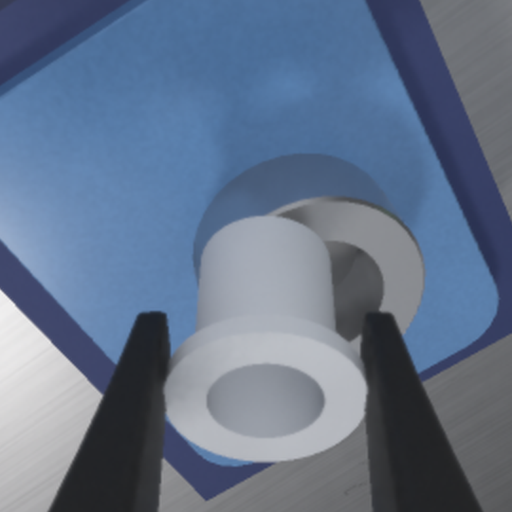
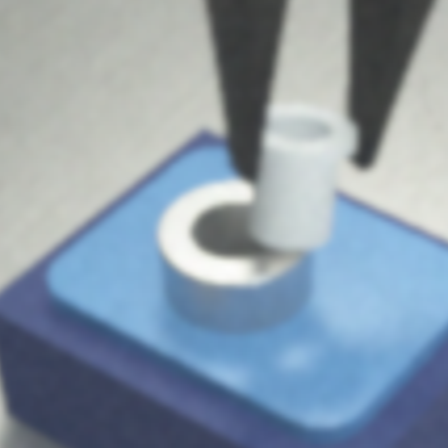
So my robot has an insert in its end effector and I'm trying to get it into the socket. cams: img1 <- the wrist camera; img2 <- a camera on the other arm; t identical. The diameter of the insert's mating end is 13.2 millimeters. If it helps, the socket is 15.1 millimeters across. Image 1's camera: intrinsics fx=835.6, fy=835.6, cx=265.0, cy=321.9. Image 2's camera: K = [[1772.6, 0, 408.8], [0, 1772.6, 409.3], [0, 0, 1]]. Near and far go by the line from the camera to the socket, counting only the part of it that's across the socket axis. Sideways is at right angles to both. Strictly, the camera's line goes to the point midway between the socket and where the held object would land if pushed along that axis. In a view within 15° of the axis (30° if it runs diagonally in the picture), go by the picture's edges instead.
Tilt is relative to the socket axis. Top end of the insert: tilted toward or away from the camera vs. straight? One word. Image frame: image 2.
away

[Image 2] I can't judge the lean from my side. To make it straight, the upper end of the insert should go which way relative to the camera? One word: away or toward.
toward

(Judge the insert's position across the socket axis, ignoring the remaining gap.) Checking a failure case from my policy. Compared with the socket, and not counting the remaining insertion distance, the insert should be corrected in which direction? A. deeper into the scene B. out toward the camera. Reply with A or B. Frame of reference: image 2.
A

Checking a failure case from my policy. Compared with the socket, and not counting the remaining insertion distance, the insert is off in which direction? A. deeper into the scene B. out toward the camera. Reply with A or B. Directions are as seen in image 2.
B

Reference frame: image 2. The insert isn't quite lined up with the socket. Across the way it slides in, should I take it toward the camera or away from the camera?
away

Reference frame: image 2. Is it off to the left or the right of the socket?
right

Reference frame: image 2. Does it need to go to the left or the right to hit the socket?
left

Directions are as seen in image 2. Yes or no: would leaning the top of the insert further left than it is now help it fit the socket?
yes
